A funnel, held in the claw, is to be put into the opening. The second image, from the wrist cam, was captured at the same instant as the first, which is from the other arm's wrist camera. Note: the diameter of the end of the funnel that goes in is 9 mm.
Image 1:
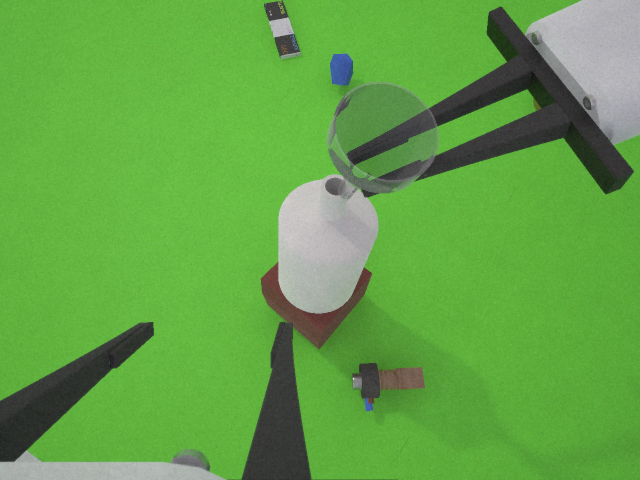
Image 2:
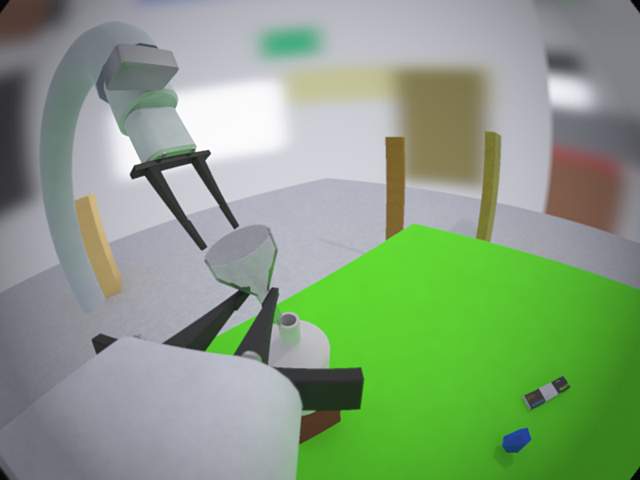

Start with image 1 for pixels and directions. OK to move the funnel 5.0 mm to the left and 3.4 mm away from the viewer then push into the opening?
Not yet. Tilt the funnel's back end 8° to the left and 13° away from the viewer, pivoting on its tip. Then make that move, and guide it straight in.
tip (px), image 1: (345, 192)
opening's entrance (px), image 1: (335, 186)
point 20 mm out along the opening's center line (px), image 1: (341, 158)
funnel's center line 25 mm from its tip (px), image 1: (360, 170)
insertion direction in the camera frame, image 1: [-0.09, 0.48, 0.87]
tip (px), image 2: (278, 320)
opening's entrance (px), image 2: (288, 319)
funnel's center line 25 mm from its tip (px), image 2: (262, 292)
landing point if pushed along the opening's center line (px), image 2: (279, 322)
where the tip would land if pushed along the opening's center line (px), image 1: (344, 194)

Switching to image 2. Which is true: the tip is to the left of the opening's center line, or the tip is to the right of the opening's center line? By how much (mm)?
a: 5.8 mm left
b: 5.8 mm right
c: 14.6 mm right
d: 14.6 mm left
a

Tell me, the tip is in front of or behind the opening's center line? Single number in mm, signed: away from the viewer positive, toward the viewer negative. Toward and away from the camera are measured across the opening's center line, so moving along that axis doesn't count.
-1.5
